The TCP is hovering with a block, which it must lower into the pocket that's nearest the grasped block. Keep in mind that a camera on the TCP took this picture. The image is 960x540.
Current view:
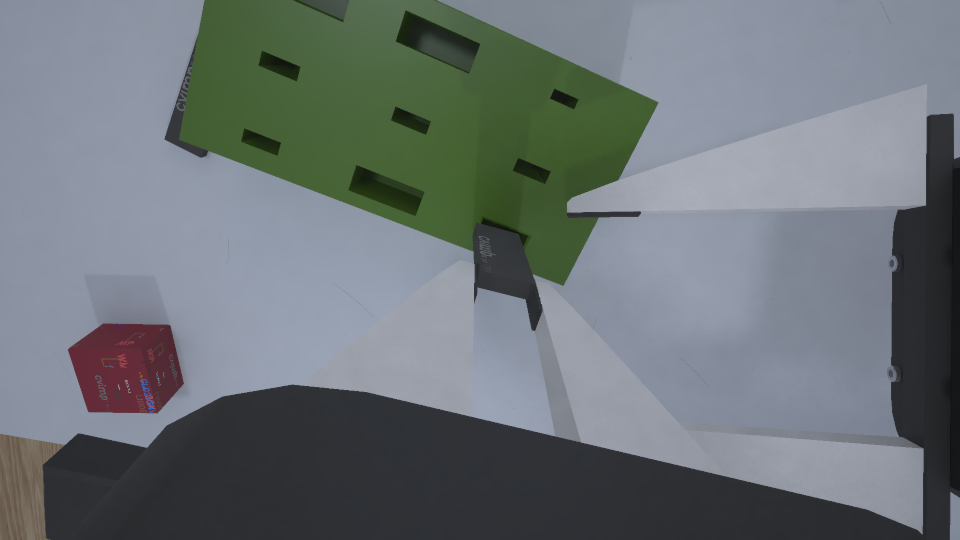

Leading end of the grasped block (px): [495, 234]
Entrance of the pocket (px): [502, 236]
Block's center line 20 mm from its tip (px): [499, 252]
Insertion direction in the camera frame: [-0.01, -0.38, 0.92]
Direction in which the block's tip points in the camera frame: [-0.03, -0.36, 0.93]
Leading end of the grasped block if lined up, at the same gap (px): [502, 237]
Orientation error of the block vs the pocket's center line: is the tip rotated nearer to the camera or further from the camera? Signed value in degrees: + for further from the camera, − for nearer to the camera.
1
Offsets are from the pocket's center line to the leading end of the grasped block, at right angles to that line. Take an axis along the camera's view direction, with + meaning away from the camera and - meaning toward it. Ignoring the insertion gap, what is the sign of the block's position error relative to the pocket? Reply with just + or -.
-
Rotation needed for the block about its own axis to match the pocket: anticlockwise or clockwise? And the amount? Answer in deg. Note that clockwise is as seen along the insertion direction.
Clockwise, 6 degrees
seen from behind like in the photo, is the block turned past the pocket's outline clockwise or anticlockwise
anticlockwise
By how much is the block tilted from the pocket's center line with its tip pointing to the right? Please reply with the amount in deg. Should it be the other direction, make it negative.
-1
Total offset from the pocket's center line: 2.9 mm
